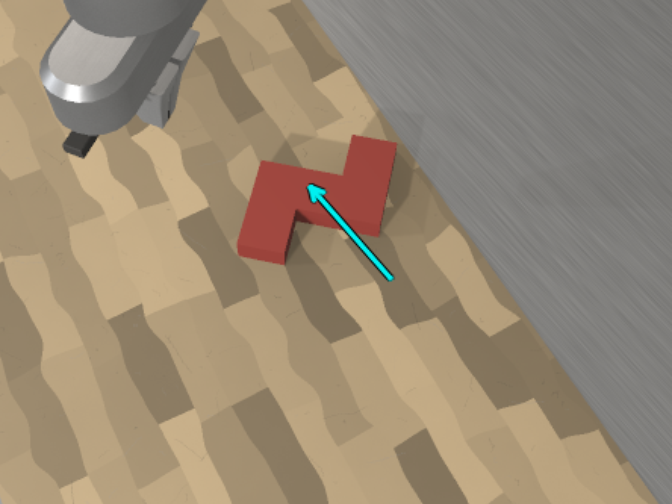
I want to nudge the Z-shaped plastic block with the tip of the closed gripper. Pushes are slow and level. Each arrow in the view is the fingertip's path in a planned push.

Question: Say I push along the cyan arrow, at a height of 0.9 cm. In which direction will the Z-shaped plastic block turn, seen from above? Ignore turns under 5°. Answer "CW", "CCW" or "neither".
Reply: CCW
